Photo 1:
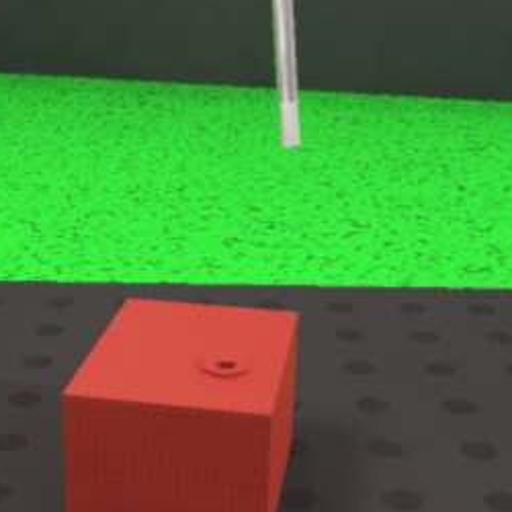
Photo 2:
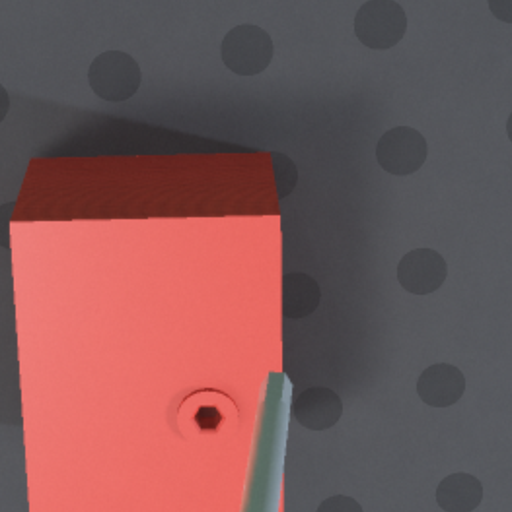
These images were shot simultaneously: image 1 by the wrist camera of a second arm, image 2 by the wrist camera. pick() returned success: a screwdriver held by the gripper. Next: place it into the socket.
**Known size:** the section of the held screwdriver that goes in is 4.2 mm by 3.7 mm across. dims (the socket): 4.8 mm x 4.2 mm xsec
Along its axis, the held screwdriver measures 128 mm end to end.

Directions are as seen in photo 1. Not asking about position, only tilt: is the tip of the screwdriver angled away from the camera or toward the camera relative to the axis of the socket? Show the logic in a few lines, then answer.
If it were straight, the screwdriver would be seen about 77° from end-on
It's seen about 80° from end-on
Its tail end leans 80 - 77 = 3° away from the camera, so its tip points toward the camera
Answer: toward
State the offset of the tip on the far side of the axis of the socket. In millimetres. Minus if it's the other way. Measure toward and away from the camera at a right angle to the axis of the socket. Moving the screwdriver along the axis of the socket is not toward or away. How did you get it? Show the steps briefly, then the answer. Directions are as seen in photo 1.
Photo 1: tip at (290, 146), socket at (225, 363)
Photo 2: tip at (276, 384), socket at (208, 419)
Let g be the gap along the axis, d the offset away from photo 1's camera, and s the offset to the right in photo 1
s ≈ 12.4 mm
In photo 1 it looks 47.9 mm out along the axis: 0.91 g + 0.42 d - 0.01 s = 47.9
In photo 2 it looks -4.4 mm out along the axis: 0.44 g - 0.89 d - 0.11 s = -4.4
Solving: g = 41.7 mm, d = 24.0 mm
Answer: 24.0
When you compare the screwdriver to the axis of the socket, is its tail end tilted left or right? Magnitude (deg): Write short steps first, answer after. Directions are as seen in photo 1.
Tip at (290, 146)
20 mm back along its center line: (285, 54)
If it were straight, that would be at (294, 54)
The difference has a component of 9.1 px left
At about 4.69 px/mm, that's 9.1 / 4.69 = 1.9 mm
Its tail end leans asin(1.9 / 20) = 5° that way, so its tip points right
Answer: left, 5 degrees
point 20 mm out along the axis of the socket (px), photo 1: (227, 275)
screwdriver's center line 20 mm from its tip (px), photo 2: (268, 446)
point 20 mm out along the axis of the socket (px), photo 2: (209, 478)
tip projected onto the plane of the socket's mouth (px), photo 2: (263, 271)
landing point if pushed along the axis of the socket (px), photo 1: (282, 321)
